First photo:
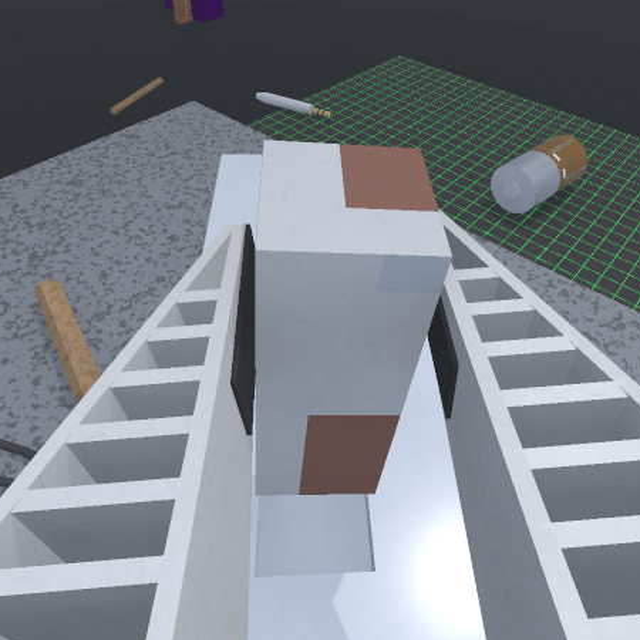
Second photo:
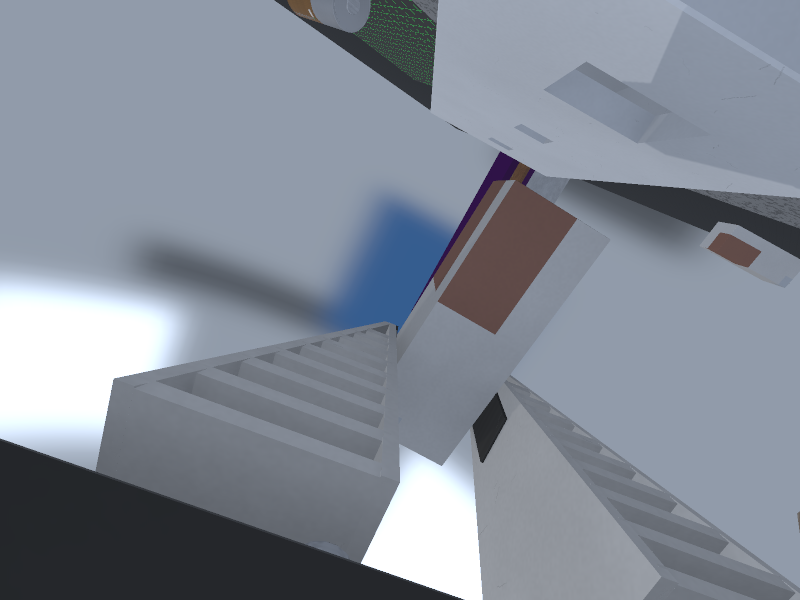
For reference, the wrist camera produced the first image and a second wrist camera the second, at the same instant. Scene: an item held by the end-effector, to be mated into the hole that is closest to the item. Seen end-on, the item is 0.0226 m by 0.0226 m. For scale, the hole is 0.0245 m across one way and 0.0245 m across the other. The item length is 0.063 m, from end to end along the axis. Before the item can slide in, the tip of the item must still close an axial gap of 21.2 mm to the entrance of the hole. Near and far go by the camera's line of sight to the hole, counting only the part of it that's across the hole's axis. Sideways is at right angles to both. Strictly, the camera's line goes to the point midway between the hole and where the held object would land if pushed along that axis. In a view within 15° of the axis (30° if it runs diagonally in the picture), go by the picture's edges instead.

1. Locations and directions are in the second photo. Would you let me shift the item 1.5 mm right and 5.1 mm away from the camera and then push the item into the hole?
No. That move goes the wrong way. Swing the item's back end 2° right and 4° away from the camera, pivoting on its tip. Move the item 1.5 mm right and 5.1 mm toward the camera. Then push it straight in.
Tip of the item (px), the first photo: (314, 438)
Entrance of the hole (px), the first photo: (314, 513)
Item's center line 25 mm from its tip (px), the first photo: (324, 366)
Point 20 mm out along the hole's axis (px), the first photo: (315, 466)
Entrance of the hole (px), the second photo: (616, 109)
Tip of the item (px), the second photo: (545, 206)
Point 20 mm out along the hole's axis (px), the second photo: (556, 204)
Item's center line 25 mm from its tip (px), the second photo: (482, 299)
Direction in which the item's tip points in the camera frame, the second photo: [0.50, -0.82, -0.26]
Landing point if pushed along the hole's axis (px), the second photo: (604, 112)
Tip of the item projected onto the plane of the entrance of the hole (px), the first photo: (313, 489)
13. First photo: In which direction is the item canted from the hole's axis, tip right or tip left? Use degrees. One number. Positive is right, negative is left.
-3
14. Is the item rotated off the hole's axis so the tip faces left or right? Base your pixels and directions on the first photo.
Left
